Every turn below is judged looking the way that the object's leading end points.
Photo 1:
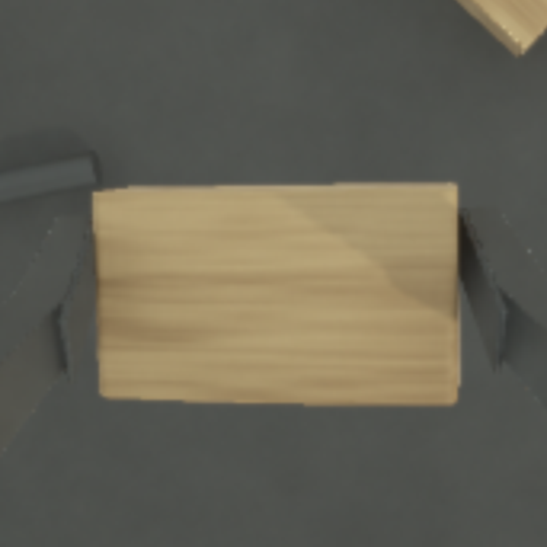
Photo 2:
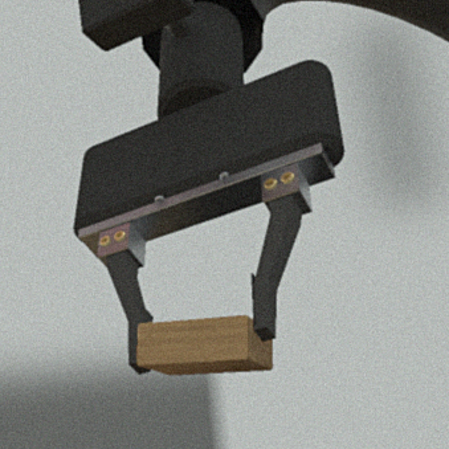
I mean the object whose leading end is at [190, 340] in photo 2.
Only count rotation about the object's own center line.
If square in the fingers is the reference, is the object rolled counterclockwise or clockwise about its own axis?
counterclockwise
